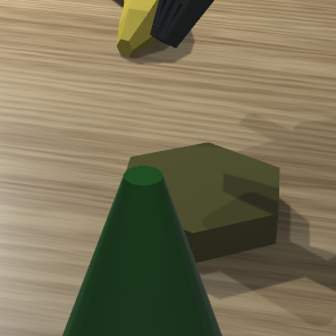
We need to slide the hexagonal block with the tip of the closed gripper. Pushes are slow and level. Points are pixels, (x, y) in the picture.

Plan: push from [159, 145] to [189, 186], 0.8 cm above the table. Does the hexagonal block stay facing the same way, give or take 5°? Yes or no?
Yes

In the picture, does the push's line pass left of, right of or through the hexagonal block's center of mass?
Through it
